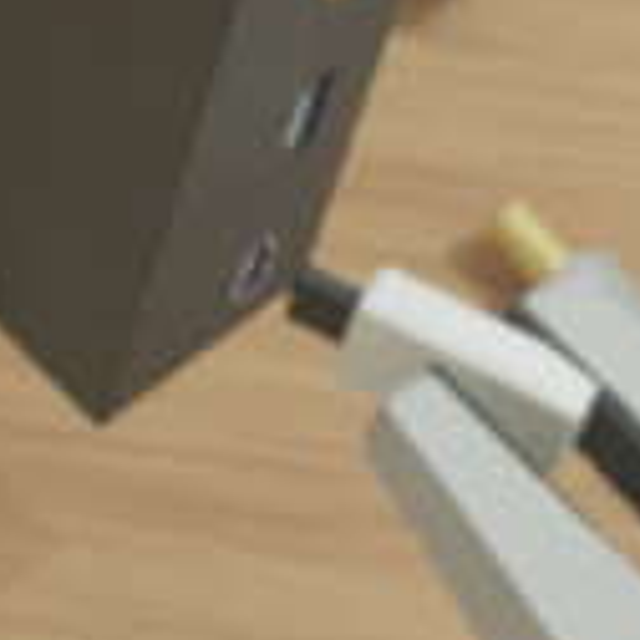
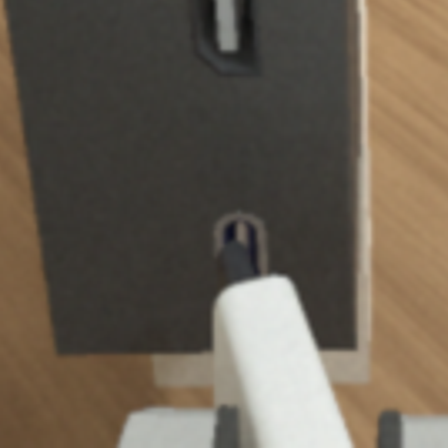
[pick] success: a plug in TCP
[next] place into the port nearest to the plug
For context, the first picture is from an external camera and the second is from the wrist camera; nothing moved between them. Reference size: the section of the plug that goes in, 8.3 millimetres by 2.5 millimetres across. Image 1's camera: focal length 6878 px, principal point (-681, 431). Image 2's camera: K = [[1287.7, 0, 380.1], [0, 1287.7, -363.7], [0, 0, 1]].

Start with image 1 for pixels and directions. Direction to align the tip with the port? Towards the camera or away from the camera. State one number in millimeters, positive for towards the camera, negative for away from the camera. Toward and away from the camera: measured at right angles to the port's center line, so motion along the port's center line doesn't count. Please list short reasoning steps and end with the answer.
Image 1: tip at (293, 289), port at (254, 269)
Image 2: tip at (230, 276), port at (241, 256)
Let g be the gap along the axis, d the offset away from image 1's camera, and s the offset downward in image 1
s ≈ -1.3 mm
In image 1 it looks 4.1 mm out along the axis: 0.96 g + 0.28 d = 4.1
In image 2 it looks -0.7 mm across the axis (right is positive): 0.61 d - 0.79 s = -0.7
Solving: g = 5.1 mm, d = -2.8 mm
So: -2.8

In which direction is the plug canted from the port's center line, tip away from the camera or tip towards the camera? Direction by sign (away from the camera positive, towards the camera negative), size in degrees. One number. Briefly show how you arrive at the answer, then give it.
If it were straight, the plug would be seen about 74° from end-on
It's seen about 84° from end-on
Its back end leans 84 - 74 = 10° away from the camera, so its tip points towards the camera
So: -10

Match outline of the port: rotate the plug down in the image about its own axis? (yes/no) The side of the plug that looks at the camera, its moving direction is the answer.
Yes
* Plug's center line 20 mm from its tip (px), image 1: (475, 380)
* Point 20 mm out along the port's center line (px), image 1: (394, 406)
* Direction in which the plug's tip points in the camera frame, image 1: [-0.86, -0.45, 0.22]
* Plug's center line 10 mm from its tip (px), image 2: (261, 371)
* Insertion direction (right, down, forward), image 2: [0.00, -0.36, 0.93]
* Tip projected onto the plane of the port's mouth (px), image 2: (236, 230)
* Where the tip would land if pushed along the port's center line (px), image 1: (258, 254)
